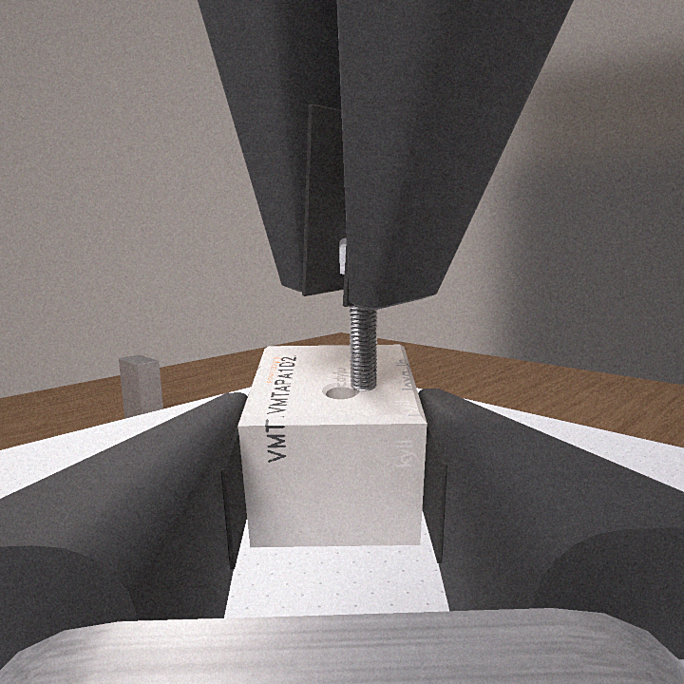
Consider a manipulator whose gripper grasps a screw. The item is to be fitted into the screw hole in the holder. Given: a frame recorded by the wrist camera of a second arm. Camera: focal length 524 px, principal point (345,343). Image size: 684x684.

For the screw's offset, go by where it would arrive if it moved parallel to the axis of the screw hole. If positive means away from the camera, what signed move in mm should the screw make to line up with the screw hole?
-1.6 mm
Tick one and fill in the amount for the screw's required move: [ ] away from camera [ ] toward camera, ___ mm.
Toward camera, 1.6 mm
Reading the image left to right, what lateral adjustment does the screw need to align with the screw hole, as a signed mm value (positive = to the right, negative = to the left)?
-4.2 mm
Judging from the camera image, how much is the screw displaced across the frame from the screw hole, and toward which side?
4.2 mm toward the right
